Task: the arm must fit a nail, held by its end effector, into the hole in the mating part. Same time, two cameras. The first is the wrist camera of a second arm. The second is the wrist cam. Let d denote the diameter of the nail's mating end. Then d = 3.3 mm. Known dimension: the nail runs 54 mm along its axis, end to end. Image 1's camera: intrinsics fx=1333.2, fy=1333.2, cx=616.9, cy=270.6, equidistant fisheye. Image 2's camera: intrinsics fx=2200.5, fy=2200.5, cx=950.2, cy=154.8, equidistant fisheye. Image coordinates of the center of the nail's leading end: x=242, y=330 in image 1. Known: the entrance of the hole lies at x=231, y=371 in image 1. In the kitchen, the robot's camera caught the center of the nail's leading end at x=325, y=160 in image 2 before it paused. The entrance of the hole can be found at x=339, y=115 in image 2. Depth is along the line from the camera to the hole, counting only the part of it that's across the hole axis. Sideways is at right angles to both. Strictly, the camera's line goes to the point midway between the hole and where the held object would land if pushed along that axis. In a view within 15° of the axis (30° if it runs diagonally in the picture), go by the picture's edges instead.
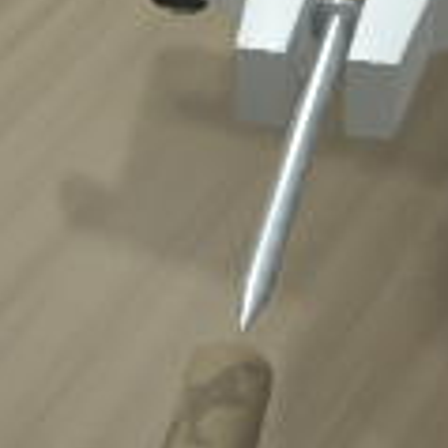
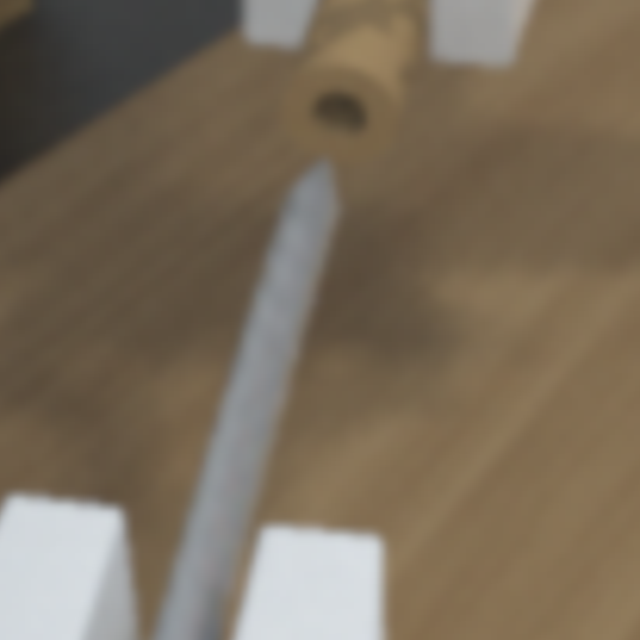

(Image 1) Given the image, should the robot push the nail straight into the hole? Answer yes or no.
Yes. It's lined up and straight, so guide it straight in.
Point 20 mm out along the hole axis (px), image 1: x=272, y=226
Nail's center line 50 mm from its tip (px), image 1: x=333, y=39
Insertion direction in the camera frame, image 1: [0.00, 0.66, -0.75]
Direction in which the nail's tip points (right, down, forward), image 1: [0.00, 0.66, -0.75]
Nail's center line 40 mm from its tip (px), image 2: x=190, y=632
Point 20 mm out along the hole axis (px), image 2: x=282, y=310
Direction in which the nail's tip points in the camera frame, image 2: [-0.06, -0.57, 0.82]
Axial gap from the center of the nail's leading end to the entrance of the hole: 5.2 mm
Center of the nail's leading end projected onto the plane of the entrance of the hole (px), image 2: x=339, y=114
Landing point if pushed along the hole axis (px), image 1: x=231, y=371

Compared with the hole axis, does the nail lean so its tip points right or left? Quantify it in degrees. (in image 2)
0 degrees
